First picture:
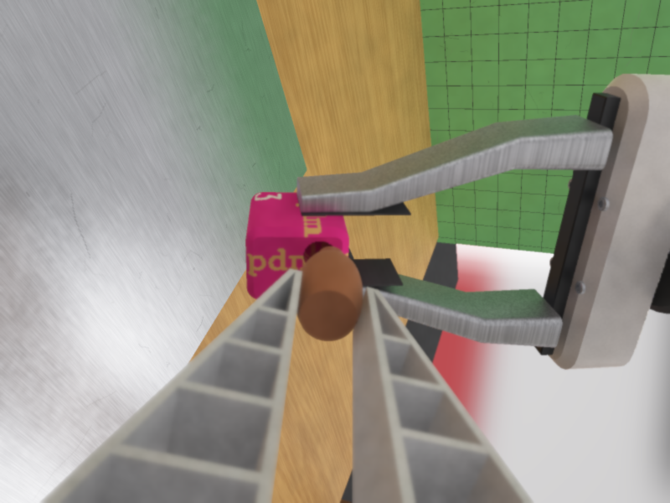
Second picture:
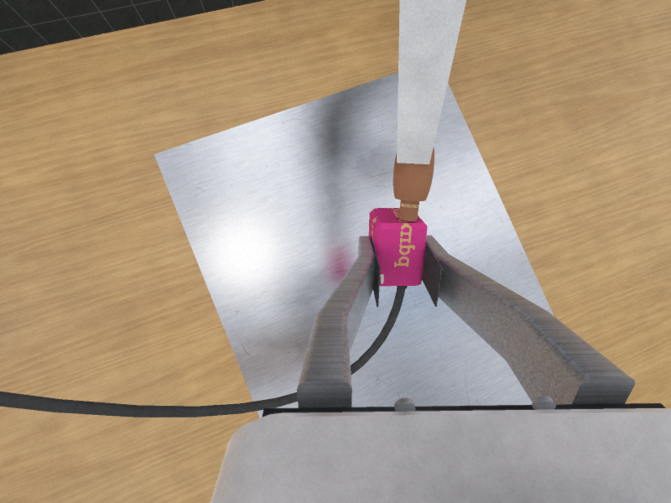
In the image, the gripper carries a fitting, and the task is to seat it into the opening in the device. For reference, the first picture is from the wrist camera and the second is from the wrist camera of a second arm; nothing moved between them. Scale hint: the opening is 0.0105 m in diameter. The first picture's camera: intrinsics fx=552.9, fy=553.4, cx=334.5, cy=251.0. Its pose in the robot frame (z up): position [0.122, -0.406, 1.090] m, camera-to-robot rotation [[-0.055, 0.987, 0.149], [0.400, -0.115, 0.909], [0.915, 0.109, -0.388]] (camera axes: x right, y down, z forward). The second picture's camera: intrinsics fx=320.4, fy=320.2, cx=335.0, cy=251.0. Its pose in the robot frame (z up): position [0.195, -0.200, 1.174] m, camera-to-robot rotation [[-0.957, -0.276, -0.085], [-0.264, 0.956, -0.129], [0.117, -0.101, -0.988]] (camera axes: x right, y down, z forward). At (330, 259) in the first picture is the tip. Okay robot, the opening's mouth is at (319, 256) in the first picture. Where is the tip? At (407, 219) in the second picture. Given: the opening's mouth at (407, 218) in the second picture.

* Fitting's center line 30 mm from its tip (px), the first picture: (328, 303)
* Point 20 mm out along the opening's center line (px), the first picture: (324, 287)
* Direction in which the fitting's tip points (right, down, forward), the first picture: [0.01, -0.39, 0.92]
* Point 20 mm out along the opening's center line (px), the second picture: (410, 179)
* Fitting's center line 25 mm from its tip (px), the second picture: (413, 168)
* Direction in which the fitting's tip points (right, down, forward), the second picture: [-0.05, 0.96, 0.29]
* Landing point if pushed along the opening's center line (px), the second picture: (407, 220)
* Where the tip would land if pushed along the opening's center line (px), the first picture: (330, 258)
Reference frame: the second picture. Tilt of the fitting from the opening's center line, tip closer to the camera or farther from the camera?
Closer
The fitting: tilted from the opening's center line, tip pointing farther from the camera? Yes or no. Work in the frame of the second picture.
No
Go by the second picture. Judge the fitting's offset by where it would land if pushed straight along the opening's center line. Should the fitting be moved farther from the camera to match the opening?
Yes
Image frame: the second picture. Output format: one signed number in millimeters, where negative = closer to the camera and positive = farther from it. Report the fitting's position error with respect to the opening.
-3.5
